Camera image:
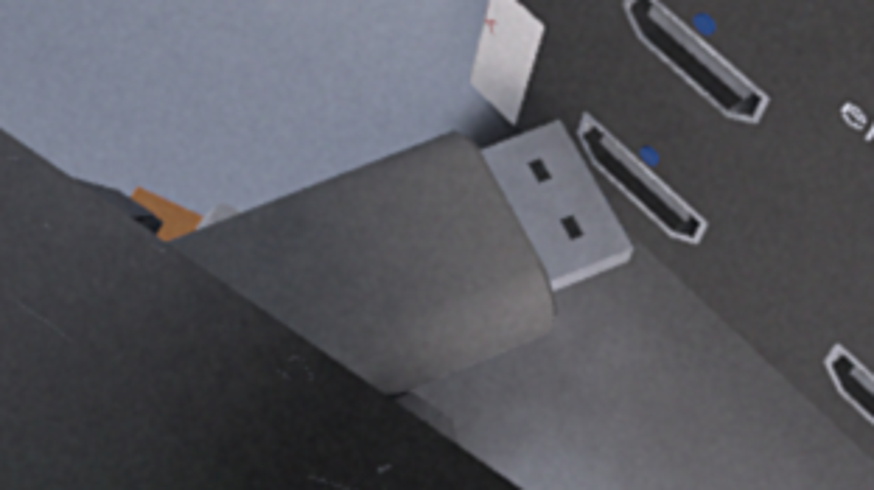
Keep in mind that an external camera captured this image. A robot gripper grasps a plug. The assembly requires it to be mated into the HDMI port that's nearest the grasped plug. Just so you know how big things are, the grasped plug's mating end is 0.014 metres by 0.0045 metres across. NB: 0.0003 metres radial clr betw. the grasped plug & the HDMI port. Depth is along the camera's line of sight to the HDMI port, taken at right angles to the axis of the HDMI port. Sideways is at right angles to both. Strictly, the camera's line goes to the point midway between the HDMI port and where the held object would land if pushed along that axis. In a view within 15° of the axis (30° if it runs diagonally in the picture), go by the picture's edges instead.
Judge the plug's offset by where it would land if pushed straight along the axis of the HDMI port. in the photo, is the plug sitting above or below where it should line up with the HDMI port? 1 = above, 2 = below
1

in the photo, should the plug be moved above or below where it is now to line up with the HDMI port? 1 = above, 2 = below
2

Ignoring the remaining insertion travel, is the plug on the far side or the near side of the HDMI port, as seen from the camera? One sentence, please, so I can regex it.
It is on the near side.

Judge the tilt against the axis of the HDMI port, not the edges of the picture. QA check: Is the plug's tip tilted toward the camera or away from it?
The tip is tilted 7° toward the camera.

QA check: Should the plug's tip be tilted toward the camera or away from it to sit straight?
The tip should be tilted 7° away from the camera.

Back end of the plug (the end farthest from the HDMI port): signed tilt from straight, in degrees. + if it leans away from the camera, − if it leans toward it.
7°

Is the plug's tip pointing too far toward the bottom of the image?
Yes

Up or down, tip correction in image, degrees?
Up 16°

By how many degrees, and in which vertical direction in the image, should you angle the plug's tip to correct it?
16° up
